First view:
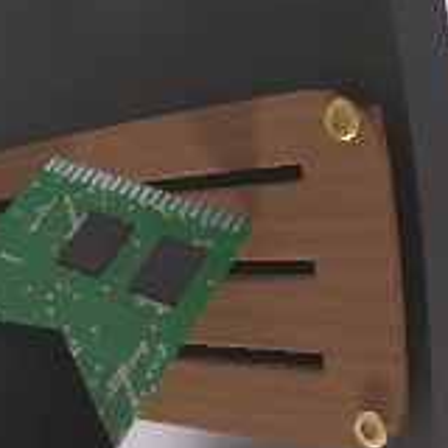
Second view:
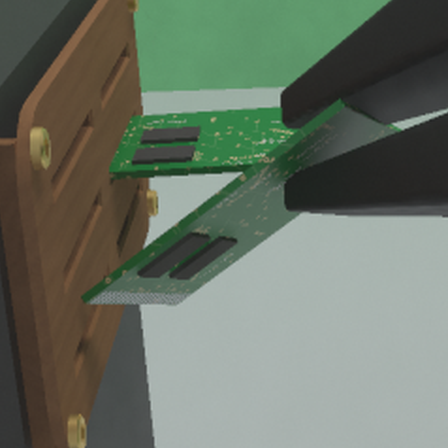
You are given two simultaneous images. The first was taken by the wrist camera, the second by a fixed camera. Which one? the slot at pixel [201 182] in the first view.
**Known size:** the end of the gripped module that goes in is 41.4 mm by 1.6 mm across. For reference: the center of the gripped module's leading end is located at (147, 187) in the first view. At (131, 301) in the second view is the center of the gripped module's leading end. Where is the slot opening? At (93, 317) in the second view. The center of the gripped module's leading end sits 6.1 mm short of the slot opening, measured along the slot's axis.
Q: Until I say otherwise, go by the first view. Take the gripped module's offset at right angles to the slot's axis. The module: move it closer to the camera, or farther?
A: Closer
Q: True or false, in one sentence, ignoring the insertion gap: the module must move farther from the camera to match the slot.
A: False, it must not move farther from the camera.
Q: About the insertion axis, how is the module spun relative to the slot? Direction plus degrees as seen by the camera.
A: CW 29°
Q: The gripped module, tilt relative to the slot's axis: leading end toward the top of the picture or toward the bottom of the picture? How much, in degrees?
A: 35 degrees up
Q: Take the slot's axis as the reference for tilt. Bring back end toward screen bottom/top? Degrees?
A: Toward screen top, 35°
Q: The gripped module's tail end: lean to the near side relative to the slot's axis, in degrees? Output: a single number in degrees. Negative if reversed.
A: -1
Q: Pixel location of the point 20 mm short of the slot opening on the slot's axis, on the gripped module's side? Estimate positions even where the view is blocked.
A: (123, 195)
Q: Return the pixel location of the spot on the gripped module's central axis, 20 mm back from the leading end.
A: (91, 266)
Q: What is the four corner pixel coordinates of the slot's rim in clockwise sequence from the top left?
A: (117, 185), (299, 163), (302, 180), (119, 199)
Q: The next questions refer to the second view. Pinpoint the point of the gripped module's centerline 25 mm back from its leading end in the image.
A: (234, 224)
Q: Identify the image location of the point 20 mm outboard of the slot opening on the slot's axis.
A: (201, 312)
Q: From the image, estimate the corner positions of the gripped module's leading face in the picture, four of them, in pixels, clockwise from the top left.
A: (80, 296), (172, 298), (176, 305), (85, 304)
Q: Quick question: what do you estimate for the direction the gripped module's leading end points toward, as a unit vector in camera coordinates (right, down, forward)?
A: [-0.76, 0.56, 0.34]
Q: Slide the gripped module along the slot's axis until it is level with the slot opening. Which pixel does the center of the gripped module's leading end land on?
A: (99, 302)
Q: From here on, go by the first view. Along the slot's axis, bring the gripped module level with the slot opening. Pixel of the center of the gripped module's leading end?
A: (170, 184)
